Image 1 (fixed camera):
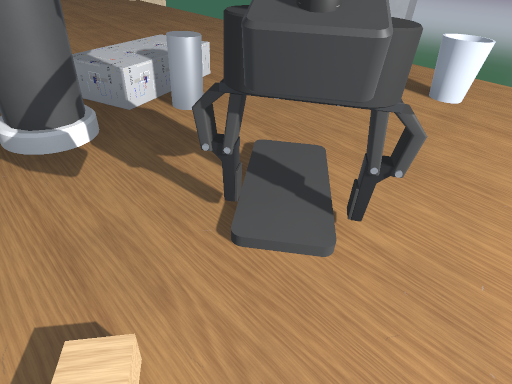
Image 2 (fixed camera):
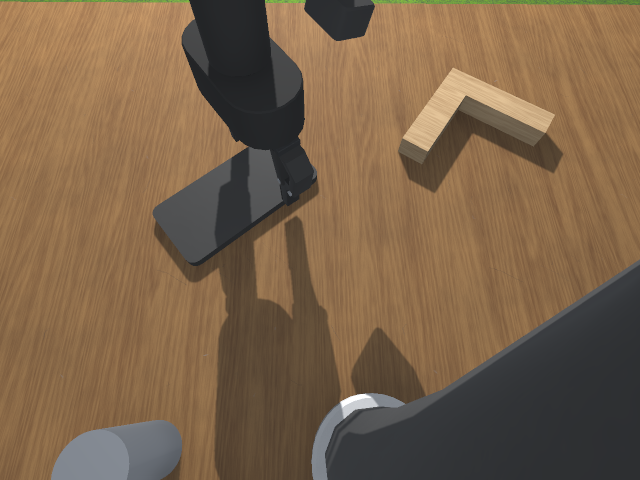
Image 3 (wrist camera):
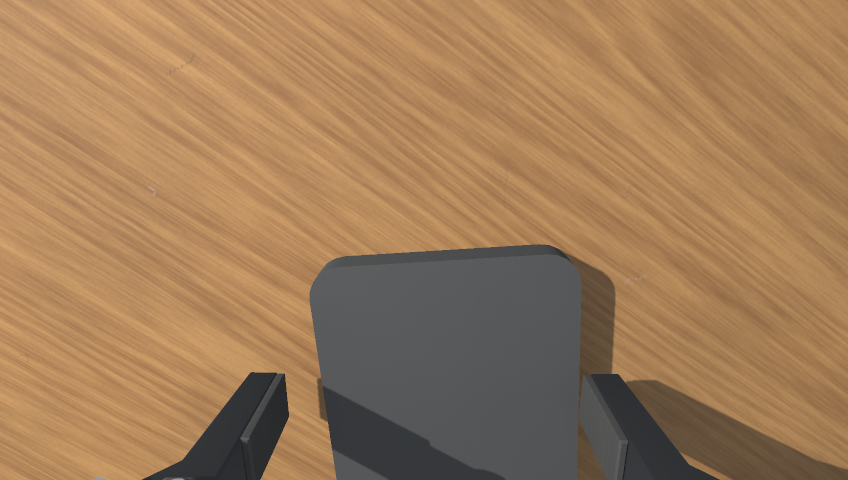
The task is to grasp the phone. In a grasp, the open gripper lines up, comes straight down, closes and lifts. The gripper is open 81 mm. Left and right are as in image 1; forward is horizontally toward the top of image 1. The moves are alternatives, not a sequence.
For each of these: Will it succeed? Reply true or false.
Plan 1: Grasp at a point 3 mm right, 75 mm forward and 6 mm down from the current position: true
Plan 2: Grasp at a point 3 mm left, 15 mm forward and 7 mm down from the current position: true
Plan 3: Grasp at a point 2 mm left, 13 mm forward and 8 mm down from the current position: true
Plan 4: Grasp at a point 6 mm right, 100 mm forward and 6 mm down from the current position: true
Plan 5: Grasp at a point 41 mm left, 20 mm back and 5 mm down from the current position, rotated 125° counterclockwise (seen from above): false
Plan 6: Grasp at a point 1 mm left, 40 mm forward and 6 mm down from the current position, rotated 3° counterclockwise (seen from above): true
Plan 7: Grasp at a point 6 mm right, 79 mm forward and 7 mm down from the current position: true
